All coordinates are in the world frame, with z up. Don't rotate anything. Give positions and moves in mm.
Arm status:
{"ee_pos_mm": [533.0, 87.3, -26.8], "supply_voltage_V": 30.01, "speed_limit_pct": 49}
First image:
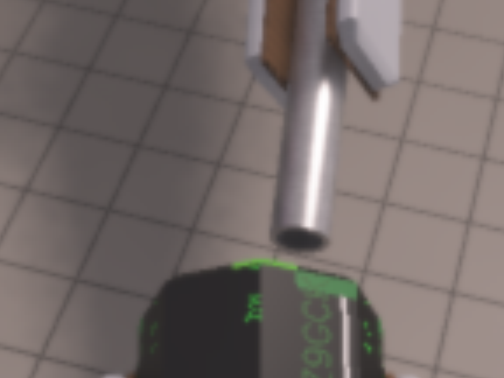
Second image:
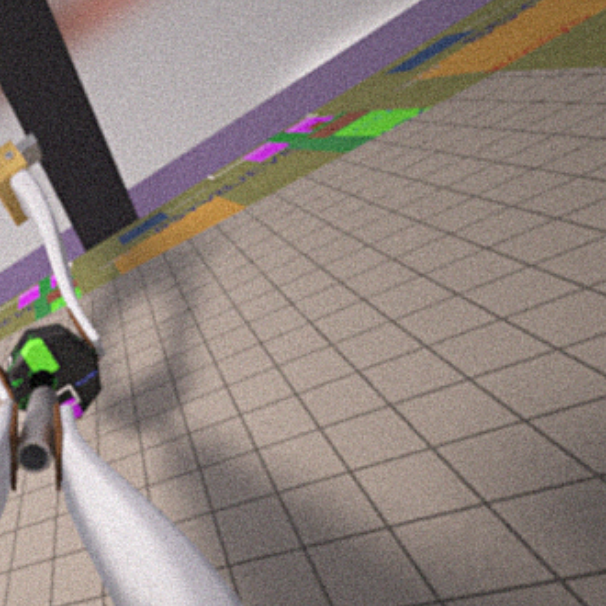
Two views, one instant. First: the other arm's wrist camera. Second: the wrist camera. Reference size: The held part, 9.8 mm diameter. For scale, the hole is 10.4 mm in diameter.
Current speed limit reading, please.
49%

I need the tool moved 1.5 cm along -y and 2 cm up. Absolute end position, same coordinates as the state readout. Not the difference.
[533.0, 72.3, -6.8]
